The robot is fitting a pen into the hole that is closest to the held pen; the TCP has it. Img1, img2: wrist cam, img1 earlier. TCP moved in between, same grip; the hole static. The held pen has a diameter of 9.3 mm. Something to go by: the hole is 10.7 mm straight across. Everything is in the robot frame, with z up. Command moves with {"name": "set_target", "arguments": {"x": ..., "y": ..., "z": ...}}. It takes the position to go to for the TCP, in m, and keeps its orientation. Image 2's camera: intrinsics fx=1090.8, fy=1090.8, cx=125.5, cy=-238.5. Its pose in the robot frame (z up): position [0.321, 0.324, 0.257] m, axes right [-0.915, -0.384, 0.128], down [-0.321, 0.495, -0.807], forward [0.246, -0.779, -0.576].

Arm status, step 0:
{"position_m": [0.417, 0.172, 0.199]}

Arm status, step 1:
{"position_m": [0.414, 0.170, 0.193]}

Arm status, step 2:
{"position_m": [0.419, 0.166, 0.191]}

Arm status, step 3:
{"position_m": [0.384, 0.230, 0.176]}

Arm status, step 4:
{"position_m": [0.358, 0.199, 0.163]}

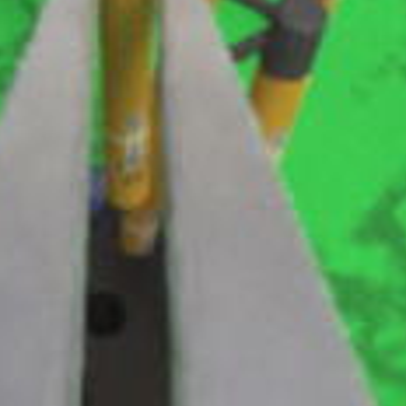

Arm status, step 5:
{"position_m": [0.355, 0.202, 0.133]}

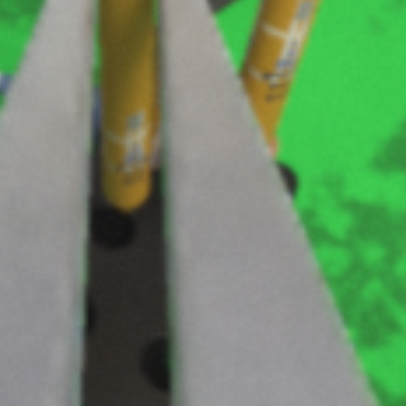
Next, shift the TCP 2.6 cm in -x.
{"name": "set_target", "arguments": {"x": 0.329, "y": 0.202, "z": 0.133}}
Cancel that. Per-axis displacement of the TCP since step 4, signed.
[-0.003, 0.003, -0.030]
